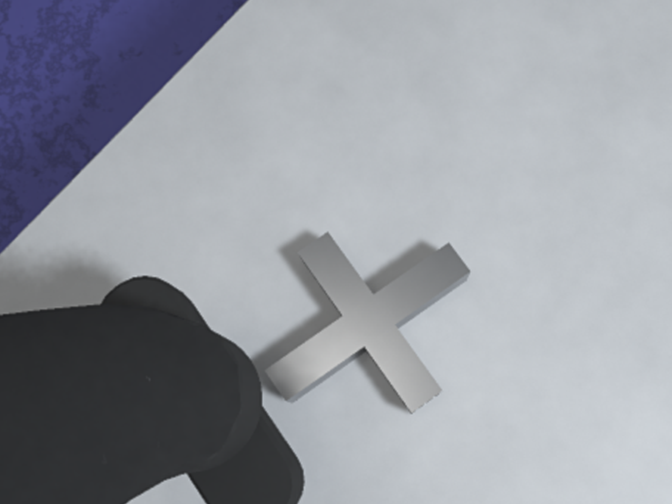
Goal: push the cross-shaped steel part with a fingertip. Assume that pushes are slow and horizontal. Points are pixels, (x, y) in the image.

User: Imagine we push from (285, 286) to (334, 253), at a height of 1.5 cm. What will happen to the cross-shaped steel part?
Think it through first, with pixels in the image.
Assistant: In the image, it goes mostly right.
The center of mass is at (369, 323).
The push's line passes above the center of mass.
Pushing right, above the center of mass, turns it clockwise.
Answer: It slides, and turns clockwise by about 20° (seen from above).
